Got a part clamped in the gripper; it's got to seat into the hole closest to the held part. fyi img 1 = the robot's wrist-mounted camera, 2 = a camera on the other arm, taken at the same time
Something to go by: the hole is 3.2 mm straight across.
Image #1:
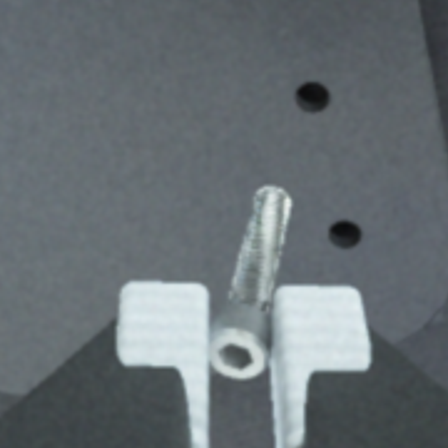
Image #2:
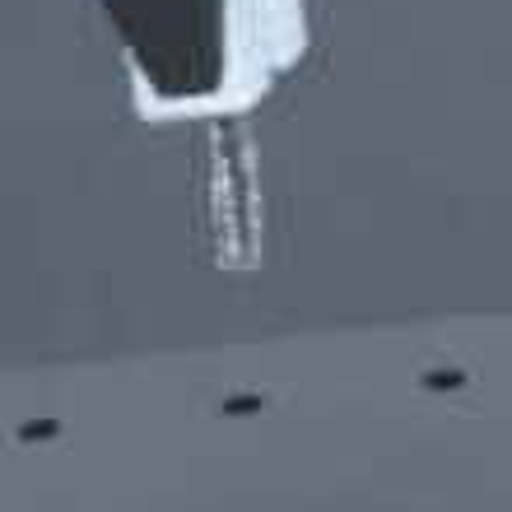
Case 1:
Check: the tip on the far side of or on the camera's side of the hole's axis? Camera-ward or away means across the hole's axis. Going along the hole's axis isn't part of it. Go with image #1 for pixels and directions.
Far side

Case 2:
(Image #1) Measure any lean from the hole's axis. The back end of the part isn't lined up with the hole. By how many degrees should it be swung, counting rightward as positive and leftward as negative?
+6.3°

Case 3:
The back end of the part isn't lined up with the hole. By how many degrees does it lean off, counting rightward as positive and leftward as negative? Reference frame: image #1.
-6.3°

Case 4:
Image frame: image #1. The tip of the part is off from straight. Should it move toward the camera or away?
away

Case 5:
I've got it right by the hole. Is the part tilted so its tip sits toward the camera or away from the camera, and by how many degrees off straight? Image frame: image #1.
Tip toward the camera, 5.5°

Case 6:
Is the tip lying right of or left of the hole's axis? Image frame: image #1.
Left

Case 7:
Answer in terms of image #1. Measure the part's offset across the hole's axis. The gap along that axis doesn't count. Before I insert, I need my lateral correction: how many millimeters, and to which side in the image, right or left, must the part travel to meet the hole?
3 mm, right

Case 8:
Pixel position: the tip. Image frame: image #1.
[272, 200]

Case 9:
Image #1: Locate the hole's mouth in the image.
[312, 97]

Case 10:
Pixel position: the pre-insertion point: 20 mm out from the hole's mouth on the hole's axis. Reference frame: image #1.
[309, 232]

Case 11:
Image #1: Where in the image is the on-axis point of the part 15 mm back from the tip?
[240, 338]

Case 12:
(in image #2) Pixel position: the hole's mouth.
[242, 404]

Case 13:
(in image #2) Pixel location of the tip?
[240, 262]

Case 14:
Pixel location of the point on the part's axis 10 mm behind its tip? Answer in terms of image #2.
[232, 135]

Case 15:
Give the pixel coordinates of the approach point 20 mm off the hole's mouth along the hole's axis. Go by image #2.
[206, 153]

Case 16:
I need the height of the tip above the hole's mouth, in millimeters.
13 mm

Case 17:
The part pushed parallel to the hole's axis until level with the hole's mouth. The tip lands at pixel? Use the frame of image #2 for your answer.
[263, 423]

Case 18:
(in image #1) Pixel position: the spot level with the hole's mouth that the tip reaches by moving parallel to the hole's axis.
[278, 117]
